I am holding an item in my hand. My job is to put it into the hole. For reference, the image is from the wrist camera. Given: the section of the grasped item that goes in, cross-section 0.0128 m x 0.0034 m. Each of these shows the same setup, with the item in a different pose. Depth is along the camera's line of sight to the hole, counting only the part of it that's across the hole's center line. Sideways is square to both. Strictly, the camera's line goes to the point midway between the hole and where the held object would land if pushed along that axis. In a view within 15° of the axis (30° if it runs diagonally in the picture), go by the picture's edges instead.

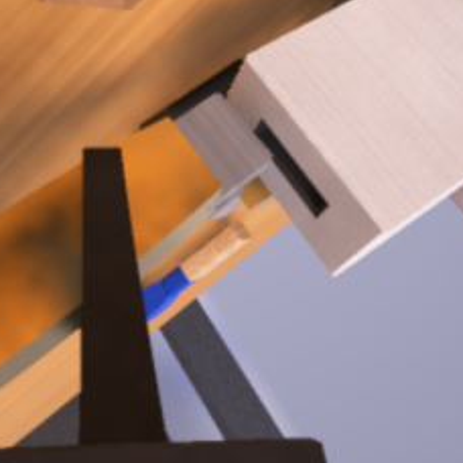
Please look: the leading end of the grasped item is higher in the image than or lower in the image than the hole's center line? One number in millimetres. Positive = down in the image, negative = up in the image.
-8.0

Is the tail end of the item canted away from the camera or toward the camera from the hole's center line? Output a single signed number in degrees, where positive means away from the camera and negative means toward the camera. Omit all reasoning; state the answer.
+7

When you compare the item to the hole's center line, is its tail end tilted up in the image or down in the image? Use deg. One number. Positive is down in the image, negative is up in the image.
+5

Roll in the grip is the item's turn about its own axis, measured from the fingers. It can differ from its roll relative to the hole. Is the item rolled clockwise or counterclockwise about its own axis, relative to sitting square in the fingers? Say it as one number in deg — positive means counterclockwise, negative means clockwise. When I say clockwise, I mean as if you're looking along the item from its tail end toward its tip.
-15
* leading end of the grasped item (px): (243, 127)
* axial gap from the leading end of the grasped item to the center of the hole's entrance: 0.7 mm

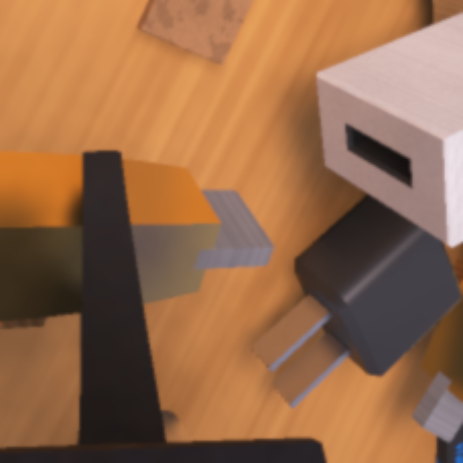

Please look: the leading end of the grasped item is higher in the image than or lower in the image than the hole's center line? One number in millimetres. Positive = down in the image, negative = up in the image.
+1.6

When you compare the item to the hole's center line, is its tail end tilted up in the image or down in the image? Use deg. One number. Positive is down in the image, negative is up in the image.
-19

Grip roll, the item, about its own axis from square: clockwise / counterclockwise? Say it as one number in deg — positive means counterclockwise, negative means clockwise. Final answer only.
+13
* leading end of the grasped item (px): (252, 226)
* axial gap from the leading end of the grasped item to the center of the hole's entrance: 27.4 mm

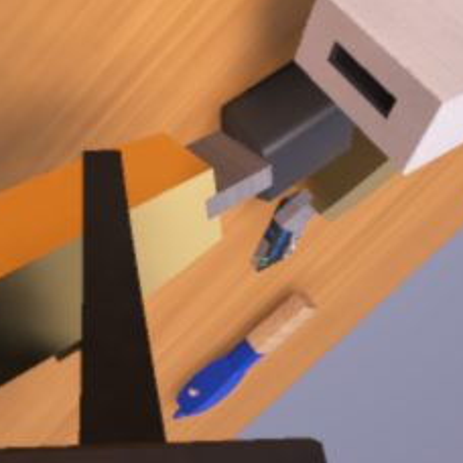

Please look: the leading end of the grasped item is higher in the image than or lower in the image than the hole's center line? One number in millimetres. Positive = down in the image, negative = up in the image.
+3.1

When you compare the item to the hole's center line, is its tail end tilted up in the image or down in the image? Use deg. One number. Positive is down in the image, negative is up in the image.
+2

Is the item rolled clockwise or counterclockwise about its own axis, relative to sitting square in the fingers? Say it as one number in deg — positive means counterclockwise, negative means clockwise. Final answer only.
+19
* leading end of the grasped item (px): (245, 155)
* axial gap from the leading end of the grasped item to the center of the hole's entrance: 28.1 mm

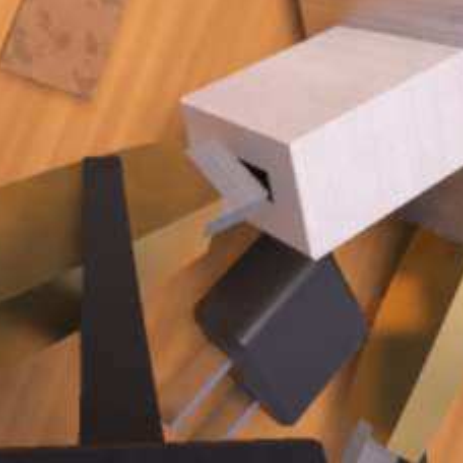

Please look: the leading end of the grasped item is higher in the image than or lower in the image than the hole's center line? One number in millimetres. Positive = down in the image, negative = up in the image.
0.0

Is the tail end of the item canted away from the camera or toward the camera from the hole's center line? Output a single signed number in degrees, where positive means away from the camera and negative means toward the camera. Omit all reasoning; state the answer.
-5

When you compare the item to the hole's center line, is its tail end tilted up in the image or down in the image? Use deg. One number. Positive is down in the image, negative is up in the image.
-4

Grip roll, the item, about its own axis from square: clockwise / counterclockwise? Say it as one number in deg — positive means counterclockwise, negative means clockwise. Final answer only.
0
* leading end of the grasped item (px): (240, 172)
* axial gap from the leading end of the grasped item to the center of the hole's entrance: 2.5 mm

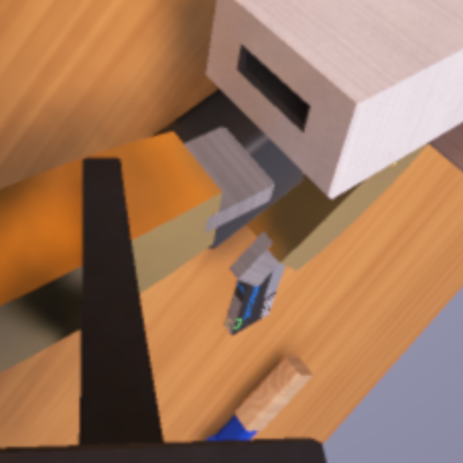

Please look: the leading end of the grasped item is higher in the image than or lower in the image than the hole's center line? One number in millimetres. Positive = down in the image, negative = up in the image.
+8.1

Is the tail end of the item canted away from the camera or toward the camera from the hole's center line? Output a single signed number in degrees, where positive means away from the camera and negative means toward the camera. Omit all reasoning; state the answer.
+2

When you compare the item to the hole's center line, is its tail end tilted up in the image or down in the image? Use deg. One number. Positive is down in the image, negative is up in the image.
-2

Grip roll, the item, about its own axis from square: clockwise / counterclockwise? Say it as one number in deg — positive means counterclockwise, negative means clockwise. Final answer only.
0
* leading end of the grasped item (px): (247, 161)
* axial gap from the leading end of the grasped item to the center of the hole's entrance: 3.0 mm
